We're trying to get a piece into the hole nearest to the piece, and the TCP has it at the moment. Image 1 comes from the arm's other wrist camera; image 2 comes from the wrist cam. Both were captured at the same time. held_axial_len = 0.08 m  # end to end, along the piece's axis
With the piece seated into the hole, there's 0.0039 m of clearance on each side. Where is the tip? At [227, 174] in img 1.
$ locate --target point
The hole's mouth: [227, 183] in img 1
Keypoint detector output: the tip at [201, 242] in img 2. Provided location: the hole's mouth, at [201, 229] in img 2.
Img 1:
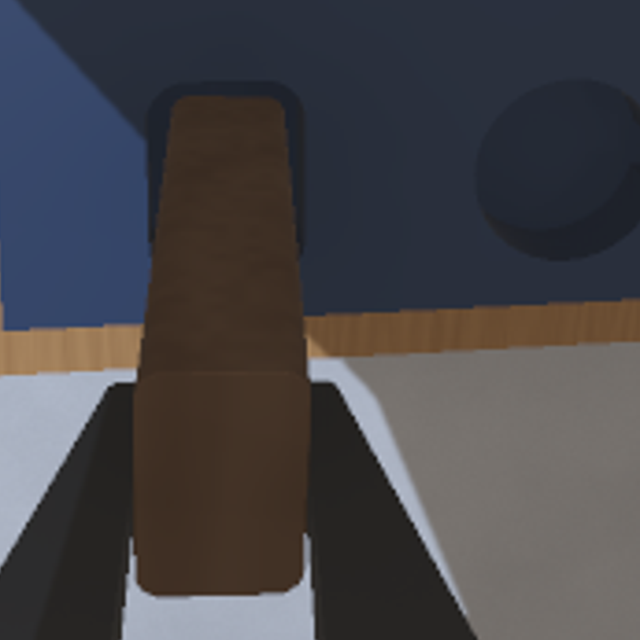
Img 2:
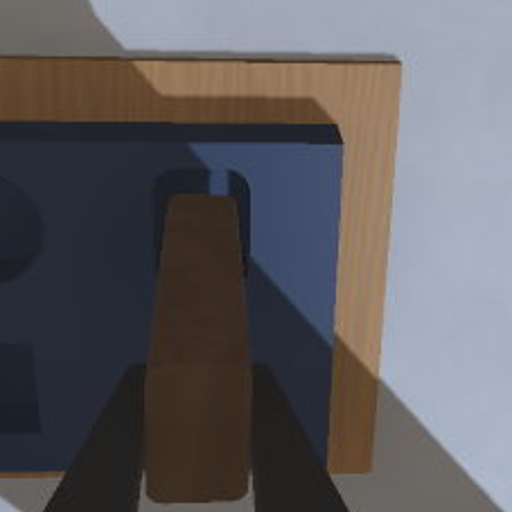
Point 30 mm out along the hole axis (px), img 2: [194, 287]
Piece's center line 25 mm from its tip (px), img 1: [225, 245]
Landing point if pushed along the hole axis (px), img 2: [202, 238]
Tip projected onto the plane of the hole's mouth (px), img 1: [226, 169]
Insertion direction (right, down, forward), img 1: [-0.14, -0.26, 0.96]
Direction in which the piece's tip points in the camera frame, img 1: [-0.10, -0.30, 0.95]
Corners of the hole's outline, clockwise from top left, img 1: [144, 83], [305, 79], [305, 278], [150, 285]
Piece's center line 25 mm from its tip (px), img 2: [200, 285]
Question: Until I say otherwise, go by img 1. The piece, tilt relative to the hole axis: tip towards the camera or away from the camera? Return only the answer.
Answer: Towards
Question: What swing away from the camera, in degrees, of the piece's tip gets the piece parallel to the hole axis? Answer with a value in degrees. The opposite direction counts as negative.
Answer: 3
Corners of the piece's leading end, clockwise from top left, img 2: [167, 193], [236, 194], [233, 288], [167, 288]
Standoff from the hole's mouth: 3 mm
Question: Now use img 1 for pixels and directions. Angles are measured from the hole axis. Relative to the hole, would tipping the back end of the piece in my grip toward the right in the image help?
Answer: Yes
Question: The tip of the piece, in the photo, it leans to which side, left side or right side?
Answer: right
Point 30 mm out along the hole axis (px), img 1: [235, 259]
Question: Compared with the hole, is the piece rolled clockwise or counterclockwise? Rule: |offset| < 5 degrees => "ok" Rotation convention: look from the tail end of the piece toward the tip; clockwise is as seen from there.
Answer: ok
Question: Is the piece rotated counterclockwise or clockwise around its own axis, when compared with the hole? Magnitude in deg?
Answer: 2 degrees clockwise
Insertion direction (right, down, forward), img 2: [-0.05, -0.35, 0.93]
